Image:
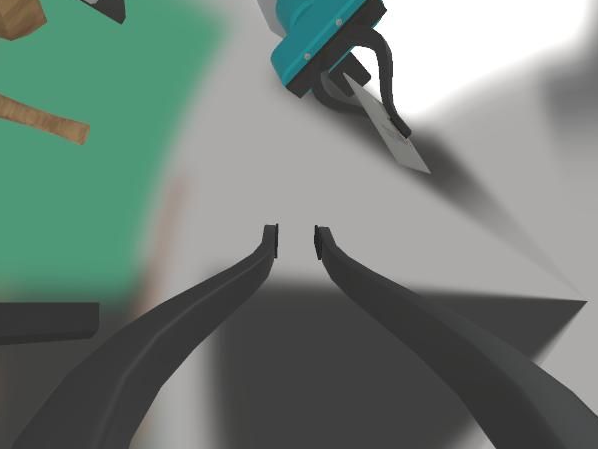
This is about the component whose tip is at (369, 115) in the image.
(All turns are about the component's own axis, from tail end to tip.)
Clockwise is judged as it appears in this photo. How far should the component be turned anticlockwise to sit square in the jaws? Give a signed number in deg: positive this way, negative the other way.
+6.6
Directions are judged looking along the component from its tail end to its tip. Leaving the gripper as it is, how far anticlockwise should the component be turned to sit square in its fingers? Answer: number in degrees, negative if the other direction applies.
-6.6
